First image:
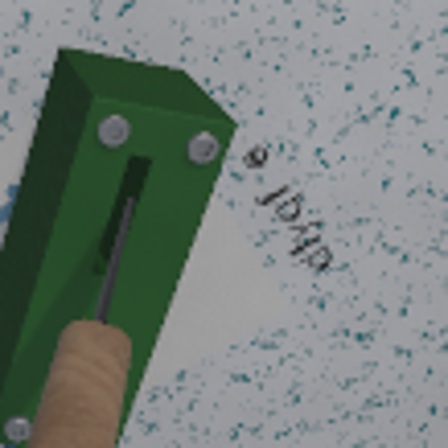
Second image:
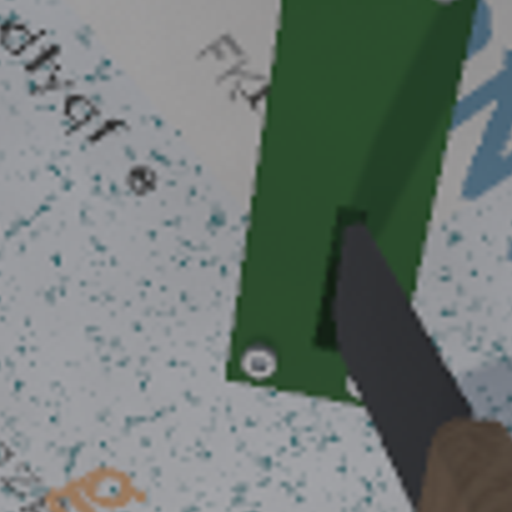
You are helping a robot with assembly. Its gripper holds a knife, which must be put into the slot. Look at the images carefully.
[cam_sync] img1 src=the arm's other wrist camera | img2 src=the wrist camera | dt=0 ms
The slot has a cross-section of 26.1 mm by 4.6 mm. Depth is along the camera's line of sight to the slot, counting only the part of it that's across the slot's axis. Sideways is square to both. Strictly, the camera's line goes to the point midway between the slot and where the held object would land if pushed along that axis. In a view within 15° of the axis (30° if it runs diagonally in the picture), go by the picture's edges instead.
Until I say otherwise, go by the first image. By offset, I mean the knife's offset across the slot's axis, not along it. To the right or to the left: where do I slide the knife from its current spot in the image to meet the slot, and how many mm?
To the right, 2 mm

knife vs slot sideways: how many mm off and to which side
2 mm, left

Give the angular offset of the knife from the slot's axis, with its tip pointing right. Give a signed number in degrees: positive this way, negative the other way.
12

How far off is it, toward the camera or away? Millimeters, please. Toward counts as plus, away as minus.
-3 mm

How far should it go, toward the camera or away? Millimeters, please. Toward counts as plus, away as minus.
+3 mm

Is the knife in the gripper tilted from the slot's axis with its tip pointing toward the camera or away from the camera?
away

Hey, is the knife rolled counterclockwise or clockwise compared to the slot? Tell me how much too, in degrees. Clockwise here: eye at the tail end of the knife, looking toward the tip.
counterclockwise, 2 degrees
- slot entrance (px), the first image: [121, 218]
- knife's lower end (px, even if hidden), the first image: [119, 238]
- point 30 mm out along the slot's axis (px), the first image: [155, 278]
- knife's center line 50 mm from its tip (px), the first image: [95, 336]
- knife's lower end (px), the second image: [341, 268]
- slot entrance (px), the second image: [339, 281]
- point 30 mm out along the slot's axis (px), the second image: [324, 358]
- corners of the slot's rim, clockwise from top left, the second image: [338, 206], [366, 212], [339, 352], [313, 346]
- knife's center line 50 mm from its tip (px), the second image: [417, 416]
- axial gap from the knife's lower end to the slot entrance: 3 mm
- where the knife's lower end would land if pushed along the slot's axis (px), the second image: [342, 263]
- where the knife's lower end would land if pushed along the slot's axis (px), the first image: [116, 233]
